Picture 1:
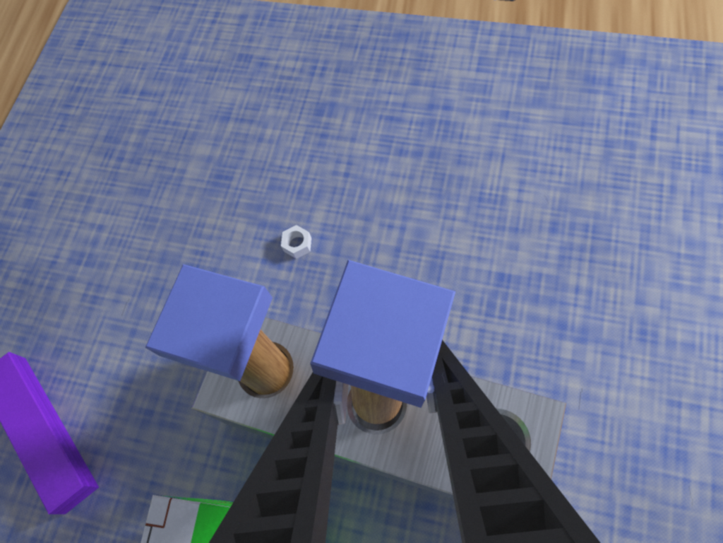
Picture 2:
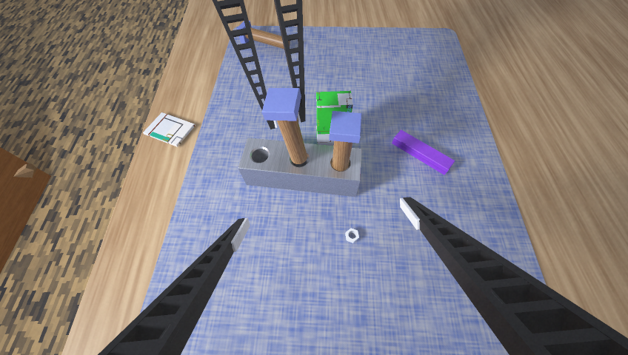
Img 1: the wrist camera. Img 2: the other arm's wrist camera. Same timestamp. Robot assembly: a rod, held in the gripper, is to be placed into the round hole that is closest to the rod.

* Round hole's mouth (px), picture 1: (376, 403)
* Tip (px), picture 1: (376, 398)
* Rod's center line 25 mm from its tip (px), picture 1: (378, 383)
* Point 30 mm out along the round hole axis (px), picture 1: (368, 386)
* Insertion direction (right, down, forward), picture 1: [0.11, 0.37, 0.92]
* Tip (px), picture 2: (299, 157)
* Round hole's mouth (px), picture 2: (299, 158)
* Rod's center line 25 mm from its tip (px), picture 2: (294, 143)
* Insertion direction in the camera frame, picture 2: [0.01, 0.49, 0.87]
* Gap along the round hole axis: 4.6 mm
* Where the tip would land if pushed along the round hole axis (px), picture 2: (299, 159)
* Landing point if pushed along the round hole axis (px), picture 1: (378, 400)
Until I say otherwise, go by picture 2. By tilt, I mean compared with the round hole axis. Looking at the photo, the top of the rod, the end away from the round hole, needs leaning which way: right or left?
right
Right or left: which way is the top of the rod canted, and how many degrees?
Left, 6.2 degrees
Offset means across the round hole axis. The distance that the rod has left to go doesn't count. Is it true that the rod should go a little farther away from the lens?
Yes
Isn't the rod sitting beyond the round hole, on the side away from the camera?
No
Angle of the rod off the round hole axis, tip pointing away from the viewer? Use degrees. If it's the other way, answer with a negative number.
0.6
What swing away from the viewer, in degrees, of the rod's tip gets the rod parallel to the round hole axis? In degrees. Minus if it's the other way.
-0.6
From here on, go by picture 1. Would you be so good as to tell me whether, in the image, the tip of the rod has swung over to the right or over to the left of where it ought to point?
It has swung 6.2° over to the left.
